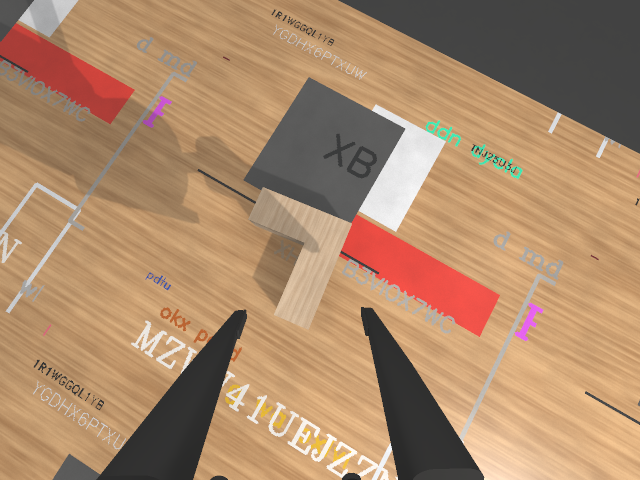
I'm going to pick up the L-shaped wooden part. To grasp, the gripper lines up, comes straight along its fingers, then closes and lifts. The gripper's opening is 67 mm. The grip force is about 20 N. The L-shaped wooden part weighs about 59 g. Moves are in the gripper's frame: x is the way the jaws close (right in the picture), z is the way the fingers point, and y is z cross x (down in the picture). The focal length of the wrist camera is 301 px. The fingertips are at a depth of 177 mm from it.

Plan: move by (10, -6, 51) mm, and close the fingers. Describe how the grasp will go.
It slips out of the fingers as they lift.

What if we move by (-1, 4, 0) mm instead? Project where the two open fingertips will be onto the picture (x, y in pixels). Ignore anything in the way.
(245, 319) and (358, 317)

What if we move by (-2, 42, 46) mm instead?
(262, 322) and (348, 320)

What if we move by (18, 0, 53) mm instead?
(286, 269) and (376, 268)

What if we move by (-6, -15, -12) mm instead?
(227, 304) and (353, 301)
